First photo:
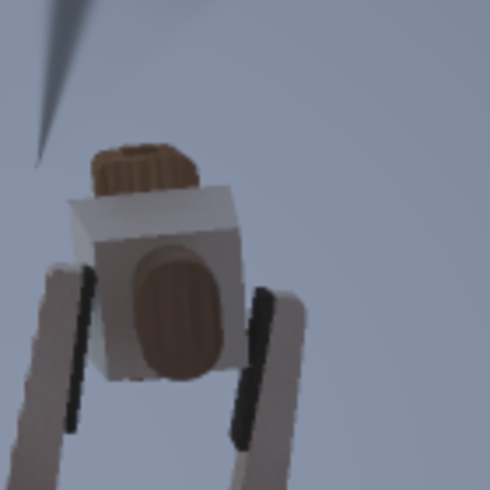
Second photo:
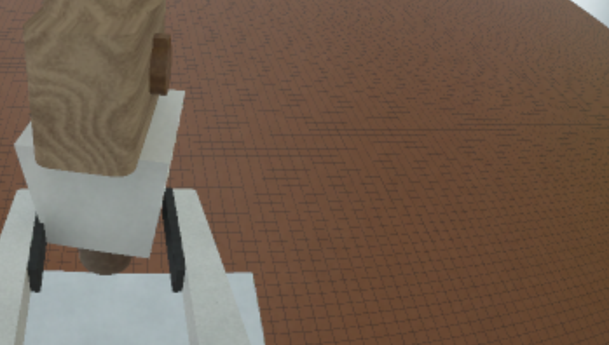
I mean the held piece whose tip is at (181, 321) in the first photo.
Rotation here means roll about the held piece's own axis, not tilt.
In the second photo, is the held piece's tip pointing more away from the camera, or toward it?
away
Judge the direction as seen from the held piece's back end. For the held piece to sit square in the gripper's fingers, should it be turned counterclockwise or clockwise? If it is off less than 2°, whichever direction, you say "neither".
counterclockwise
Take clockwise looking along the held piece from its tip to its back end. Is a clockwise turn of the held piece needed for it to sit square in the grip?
yes
